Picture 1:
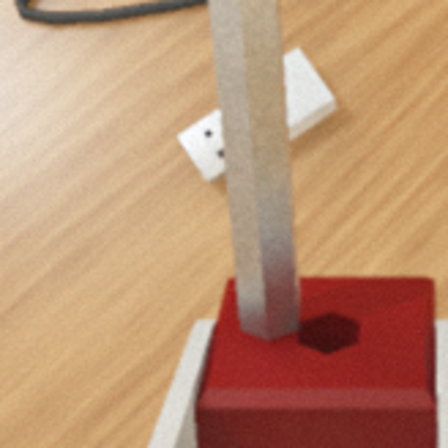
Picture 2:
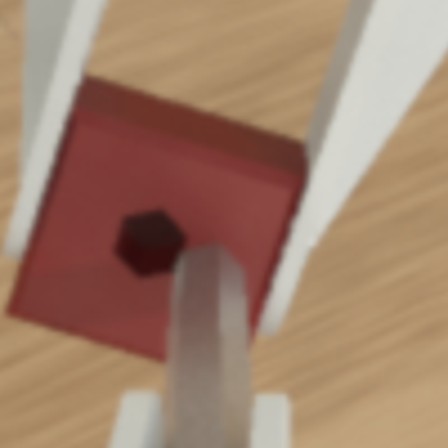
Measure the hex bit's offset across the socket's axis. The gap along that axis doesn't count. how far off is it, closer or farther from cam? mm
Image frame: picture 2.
farther, 2.5 mm

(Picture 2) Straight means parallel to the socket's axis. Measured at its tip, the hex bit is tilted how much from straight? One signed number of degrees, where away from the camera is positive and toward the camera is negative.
+6°

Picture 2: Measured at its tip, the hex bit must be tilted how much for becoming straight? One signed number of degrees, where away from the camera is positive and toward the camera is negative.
-6°

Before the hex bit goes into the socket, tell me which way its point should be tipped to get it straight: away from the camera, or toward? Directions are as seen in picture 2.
Toward

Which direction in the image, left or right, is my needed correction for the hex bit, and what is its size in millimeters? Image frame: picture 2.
Left, 6.9 mm
